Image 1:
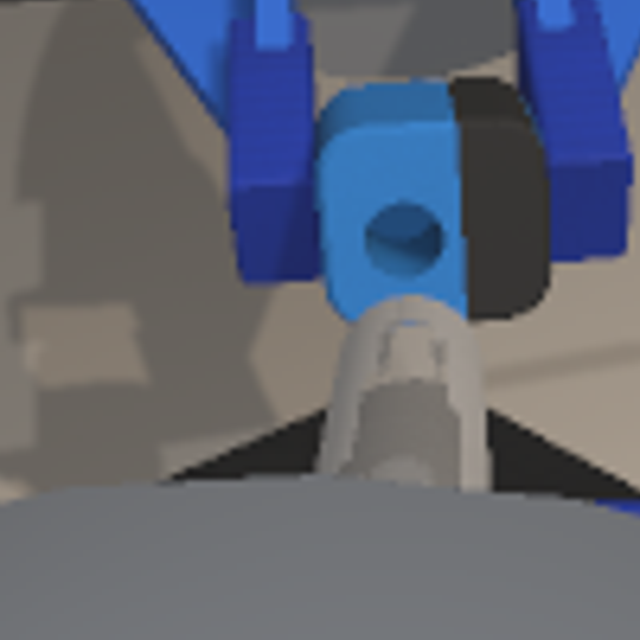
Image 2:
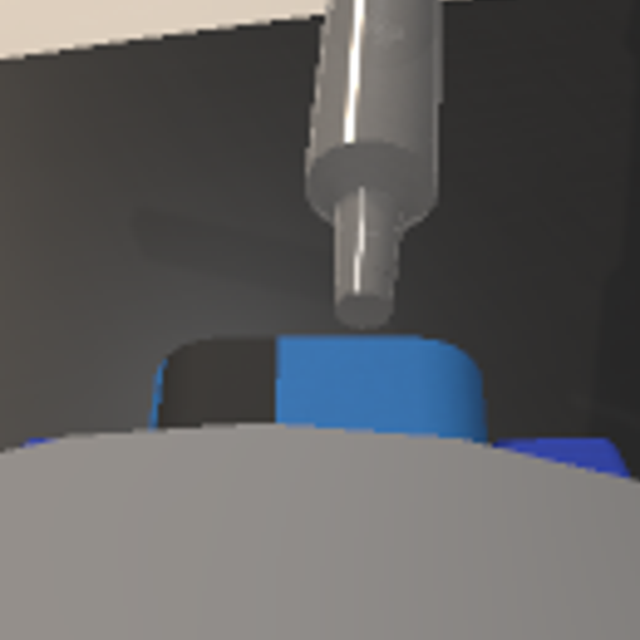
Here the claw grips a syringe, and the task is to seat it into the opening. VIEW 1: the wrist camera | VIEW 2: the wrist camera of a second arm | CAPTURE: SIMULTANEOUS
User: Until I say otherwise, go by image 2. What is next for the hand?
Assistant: Swing the syringe's tail end 3.5 degrees left and 7.2 degrees to the far side, pivoting on its tip. Shift the syringe 1.6 mm to the near side. Then guide it straight in.
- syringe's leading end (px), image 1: (413, 319)
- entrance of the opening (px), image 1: (404, 240)
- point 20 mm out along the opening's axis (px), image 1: (414, 319)
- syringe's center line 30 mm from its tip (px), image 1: (406, 428)
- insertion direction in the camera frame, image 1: [-0.07, -0.33, 0.94]
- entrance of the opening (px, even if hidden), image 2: (364, 446)
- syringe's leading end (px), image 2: (362, 310)
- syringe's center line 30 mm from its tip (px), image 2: (379, 71)
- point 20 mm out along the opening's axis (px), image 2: (362, 264)
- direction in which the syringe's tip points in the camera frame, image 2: [-0.06, 0.73, -0.69]
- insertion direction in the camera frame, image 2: [0.00, 0.64, -0.77]
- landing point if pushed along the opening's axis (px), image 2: (363, 461)
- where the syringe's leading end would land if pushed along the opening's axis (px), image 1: (405, 256)

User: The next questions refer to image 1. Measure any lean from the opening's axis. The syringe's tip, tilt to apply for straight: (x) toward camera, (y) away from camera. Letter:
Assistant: x

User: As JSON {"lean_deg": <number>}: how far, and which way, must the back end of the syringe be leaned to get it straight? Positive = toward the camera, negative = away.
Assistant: {"lean_deg": -7.4}
